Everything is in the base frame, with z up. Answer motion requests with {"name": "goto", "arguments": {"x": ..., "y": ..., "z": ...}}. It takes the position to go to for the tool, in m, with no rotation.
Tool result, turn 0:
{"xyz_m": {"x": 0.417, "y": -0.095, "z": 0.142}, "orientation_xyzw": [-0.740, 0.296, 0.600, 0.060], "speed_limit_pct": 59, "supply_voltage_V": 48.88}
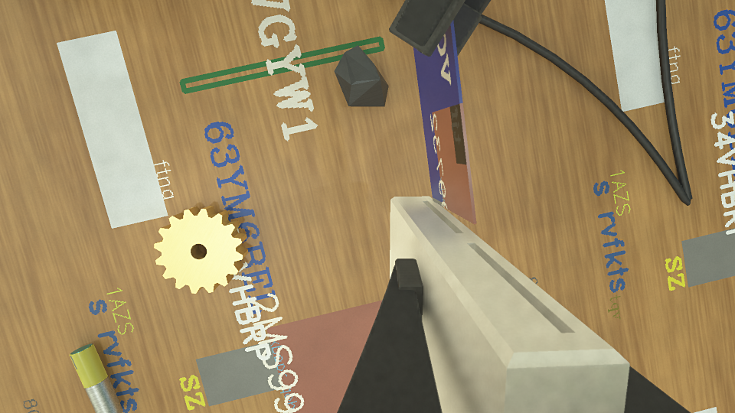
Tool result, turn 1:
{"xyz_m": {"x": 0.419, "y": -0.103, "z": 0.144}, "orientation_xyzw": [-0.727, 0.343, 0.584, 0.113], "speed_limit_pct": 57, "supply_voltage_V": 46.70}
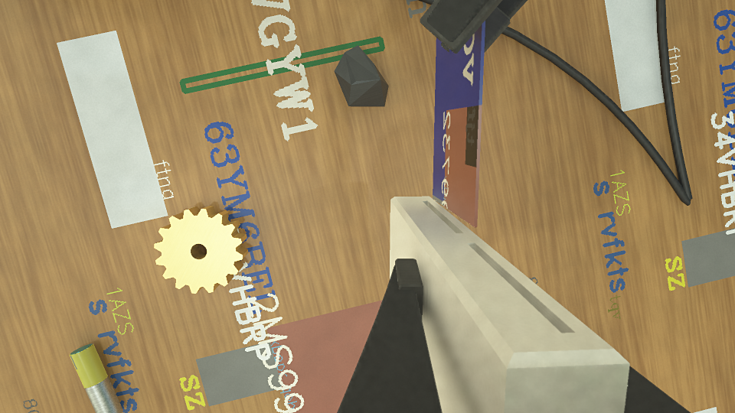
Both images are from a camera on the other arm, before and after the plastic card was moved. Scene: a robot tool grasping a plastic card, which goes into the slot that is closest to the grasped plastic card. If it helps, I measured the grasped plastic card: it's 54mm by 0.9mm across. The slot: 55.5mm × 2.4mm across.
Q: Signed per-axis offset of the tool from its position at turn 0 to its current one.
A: {"x": 0.002, "y": -0.008, "z": 0.002}
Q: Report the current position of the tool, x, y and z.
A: {"x": 0.419, "y": -0.103, "z": 0.144}
